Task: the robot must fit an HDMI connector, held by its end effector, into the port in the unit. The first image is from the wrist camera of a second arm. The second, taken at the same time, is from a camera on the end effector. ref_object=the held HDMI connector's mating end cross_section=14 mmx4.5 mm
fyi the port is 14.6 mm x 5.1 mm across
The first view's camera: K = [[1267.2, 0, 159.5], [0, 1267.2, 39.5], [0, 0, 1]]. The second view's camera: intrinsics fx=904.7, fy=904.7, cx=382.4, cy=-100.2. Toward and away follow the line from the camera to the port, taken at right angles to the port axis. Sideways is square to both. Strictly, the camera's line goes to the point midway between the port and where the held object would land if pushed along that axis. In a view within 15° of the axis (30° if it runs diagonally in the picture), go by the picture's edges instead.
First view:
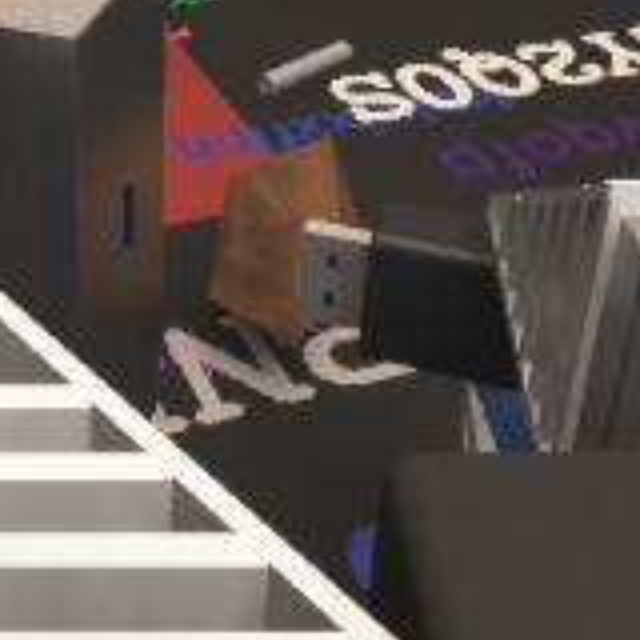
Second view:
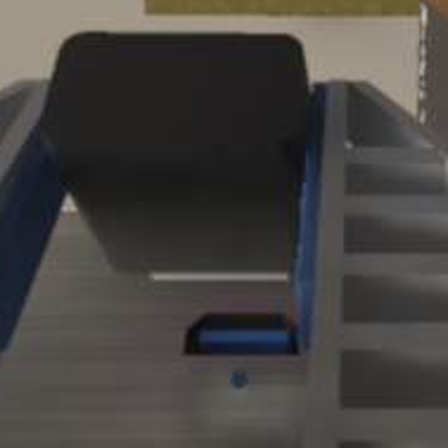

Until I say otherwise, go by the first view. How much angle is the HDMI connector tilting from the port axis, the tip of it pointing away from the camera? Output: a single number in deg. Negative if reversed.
0
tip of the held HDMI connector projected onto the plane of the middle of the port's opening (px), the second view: [243, 332]
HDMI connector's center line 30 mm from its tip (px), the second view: [186, 122]
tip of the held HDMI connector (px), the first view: [302, 263]
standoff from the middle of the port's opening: 24.7 mm
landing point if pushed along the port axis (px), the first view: [127, 227]
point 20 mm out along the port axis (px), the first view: [267, 257]
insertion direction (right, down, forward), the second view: [-0.03, 0.67, 0.74]
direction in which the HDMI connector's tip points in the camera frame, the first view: [-0.95, -0.16, 0.28]
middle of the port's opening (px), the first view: [127, 228]
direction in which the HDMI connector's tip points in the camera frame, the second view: [-0.03, 0.67, 0.74]
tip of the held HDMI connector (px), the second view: [223, 259]
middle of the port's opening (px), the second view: [243, 333]
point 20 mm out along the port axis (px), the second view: [227, 276]
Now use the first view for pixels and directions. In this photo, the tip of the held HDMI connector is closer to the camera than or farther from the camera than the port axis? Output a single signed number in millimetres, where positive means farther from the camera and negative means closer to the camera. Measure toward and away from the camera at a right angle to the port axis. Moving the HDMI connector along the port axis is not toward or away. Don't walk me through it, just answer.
0.1
